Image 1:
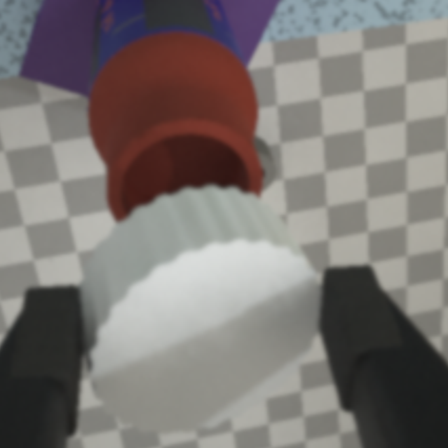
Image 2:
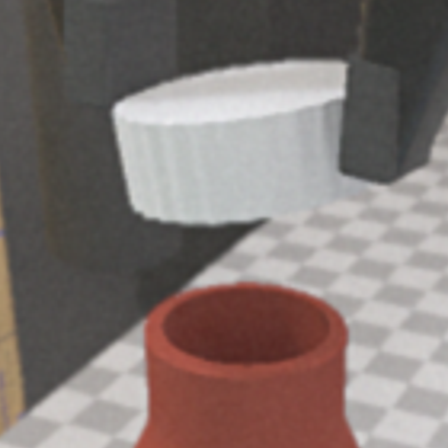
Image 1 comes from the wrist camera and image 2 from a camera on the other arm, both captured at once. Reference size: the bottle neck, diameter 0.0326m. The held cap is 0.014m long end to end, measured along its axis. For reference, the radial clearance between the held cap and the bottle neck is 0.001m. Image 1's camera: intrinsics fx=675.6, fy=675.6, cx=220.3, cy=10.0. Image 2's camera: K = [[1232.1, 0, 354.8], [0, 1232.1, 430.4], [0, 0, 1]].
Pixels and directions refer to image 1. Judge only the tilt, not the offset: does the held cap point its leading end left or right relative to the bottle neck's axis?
left
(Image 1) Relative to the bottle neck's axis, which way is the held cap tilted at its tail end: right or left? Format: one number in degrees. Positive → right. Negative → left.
11
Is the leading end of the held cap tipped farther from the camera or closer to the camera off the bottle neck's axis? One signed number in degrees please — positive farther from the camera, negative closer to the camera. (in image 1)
-2
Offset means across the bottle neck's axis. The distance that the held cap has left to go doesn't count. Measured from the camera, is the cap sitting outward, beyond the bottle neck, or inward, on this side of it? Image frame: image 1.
Outward
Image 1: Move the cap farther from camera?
No
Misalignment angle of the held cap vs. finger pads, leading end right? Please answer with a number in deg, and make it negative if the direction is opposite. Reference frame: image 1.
-13
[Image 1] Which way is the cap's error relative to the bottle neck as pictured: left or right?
Left
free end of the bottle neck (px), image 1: (186, 190)
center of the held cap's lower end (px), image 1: (188, 279)
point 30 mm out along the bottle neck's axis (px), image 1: (203, 300)
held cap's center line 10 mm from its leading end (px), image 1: (206, 323)
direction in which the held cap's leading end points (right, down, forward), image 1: [-0.32, -0.36, 0.88]
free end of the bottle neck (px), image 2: (246, 324)
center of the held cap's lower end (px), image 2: (260, 182)
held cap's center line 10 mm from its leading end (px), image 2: (250, 115)
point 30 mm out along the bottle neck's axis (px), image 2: (245, 142)
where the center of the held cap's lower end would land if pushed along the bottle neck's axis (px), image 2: (260, 324)
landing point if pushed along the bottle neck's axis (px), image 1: (177, 195)
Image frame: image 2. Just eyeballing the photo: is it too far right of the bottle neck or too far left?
It's too far right.
